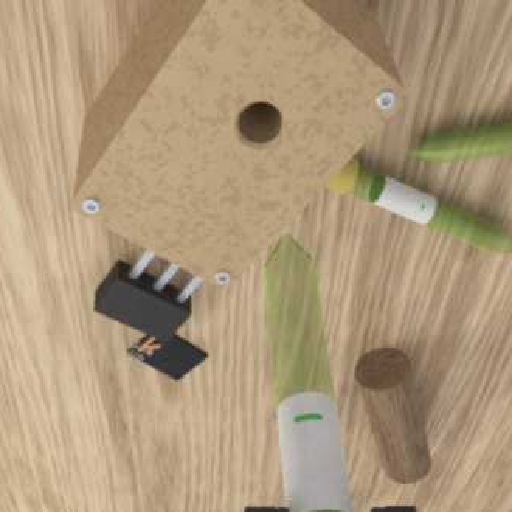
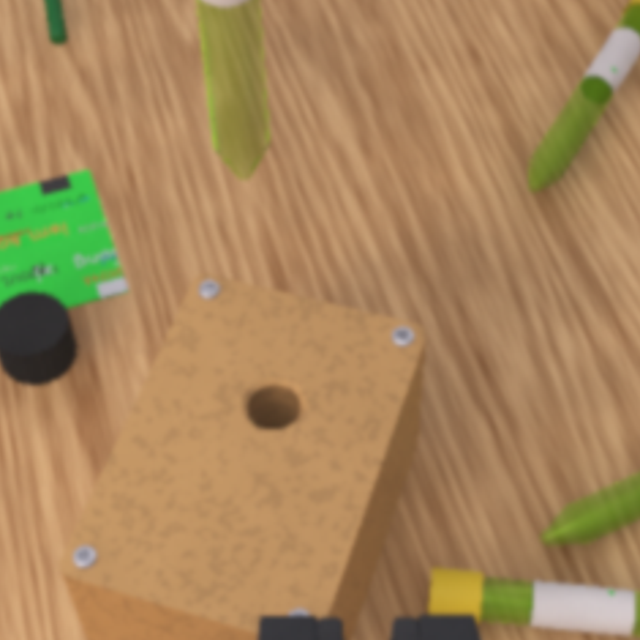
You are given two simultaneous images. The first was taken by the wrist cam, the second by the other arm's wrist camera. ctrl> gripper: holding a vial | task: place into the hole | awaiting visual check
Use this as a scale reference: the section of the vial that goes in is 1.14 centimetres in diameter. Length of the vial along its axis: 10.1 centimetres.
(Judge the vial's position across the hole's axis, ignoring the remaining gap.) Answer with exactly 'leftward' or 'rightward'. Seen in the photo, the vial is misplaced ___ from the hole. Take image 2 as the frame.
leftward
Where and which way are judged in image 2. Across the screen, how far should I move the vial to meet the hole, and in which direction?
2.1 mm to the right
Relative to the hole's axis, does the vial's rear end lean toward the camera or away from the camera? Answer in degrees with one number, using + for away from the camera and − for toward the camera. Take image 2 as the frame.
-2.5
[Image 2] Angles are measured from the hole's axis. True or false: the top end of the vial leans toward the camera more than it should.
True
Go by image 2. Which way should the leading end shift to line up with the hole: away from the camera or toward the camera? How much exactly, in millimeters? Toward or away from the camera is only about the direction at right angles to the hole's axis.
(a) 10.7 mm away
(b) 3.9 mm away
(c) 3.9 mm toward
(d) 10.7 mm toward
d
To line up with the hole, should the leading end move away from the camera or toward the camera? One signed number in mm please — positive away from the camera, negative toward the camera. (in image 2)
-10.7
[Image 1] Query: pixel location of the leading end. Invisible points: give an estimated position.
[285, 238]
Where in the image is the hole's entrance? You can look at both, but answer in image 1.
[260, 125]
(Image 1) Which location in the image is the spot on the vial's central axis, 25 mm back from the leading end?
[295, 316]
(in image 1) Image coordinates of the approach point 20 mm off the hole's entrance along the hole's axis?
[266, 162]
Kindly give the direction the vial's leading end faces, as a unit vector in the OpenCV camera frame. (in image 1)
[-0.07, -0.80, 0.59]
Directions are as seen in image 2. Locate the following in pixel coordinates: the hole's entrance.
[273, 404]
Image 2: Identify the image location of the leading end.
[244, 175]
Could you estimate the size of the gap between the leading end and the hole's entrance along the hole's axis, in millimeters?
68.4 mm
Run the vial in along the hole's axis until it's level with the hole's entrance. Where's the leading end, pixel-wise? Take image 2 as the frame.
[262, 369]
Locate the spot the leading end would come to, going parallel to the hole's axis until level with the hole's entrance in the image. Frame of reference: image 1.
[263, 89]
